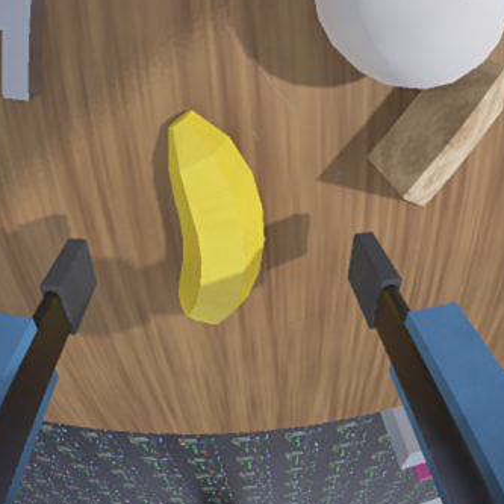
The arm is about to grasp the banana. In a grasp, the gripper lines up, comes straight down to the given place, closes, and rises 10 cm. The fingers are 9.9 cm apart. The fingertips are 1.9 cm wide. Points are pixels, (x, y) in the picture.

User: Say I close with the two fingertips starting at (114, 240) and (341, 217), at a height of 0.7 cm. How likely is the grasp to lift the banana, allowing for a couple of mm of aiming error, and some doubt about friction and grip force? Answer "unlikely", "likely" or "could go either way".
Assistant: likely
